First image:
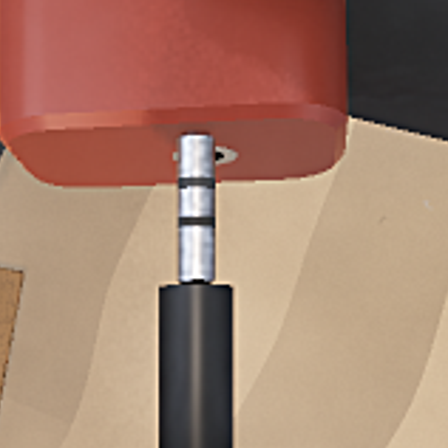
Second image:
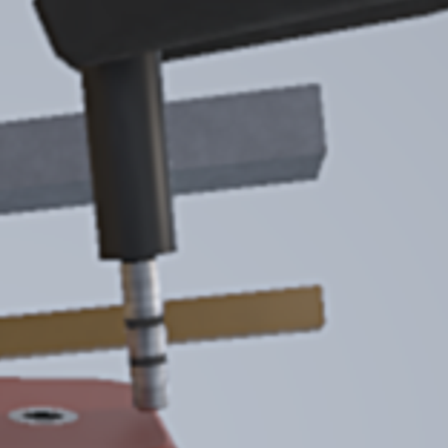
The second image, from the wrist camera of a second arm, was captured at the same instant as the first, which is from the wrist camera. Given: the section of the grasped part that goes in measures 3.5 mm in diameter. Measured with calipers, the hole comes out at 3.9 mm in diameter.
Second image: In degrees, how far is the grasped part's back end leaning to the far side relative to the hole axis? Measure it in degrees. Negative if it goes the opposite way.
1
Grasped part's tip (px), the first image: [196, 132]
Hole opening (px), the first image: [204, 155]
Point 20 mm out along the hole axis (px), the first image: [206, 353]
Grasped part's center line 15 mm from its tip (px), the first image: [196, 297]
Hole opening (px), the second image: [42, 416]
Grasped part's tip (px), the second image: [152, 409]
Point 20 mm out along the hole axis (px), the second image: [48, 193]
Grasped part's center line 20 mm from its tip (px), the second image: [131, 186]
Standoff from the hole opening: 1 mm
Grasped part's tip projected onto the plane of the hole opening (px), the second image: [151, 418]
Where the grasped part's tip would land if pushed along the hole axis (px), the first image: [196, 123]
